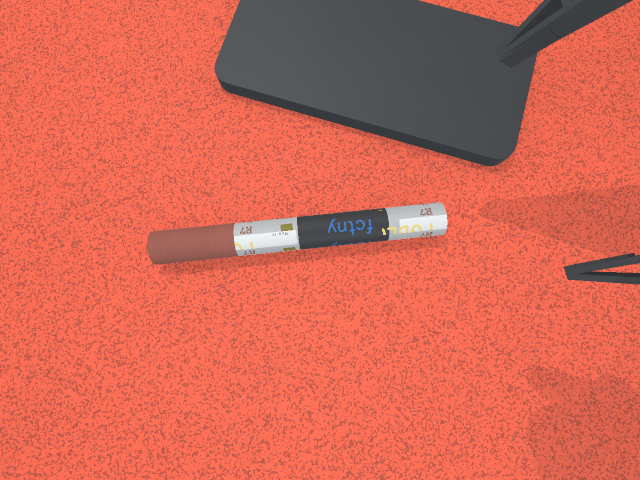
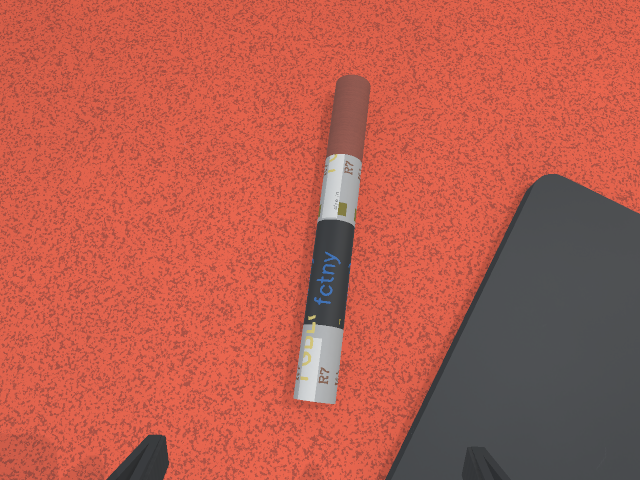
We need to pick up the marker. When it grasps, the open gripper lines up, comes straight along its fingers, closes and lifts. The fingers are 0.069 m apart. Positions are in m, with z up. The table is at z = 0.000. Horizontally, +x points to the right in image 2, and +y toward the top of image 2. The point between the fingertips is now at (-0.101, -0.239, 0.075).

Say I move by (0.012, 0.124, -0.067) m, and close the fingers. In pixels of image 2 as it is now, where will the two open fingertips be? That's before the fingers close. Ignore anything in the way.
(266, 129) and (419, 135)

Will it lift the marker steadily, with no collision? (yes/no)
yes
